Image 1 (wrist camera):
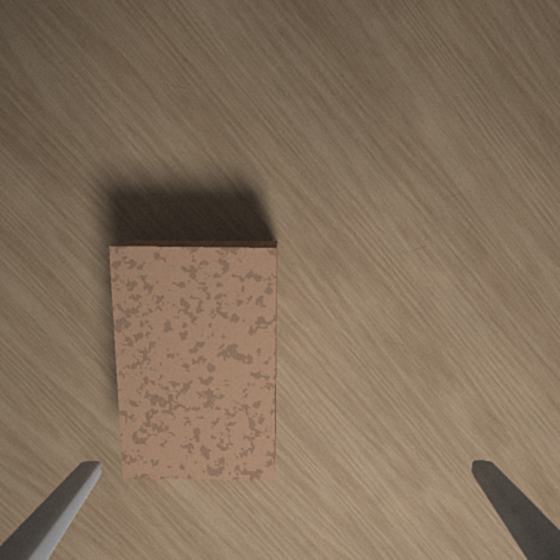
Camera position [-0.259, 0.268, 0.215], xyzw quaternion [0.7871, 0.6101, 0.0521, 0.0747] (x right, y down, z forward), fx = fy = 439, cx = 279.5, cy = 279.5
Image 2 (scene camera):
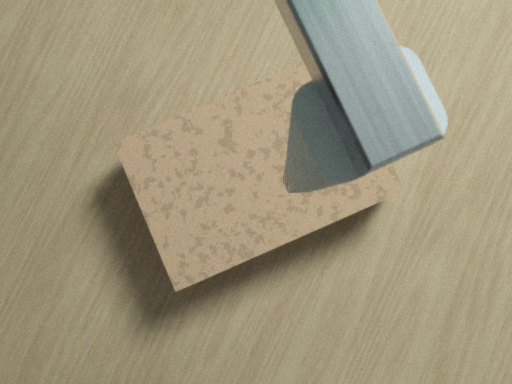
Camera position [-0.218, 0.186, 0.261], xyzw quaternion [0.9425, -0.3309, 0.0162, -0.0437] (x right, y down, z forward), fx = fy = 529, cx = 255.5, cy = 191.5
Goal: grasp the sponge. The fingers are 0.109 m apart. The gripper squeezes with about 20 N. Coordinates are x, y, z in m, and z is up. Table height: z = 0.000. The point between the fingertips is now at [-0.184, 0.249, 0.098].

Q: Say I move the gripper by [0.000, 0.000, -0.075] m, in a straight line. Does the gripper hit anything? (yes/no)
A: yes

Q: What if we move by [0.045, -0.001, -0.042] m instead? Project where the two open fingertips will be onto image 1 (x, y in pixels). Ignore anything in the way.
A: [176, 503] and [445, 502]

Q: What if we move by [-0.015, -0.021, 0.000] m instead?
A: [17, 438] and [392, 437]

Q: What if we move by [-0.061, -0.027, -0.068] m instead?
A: [58, 259] and [315, 258]

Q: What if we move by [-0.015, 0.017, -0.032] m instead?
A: [168, 365] and [473, 364]
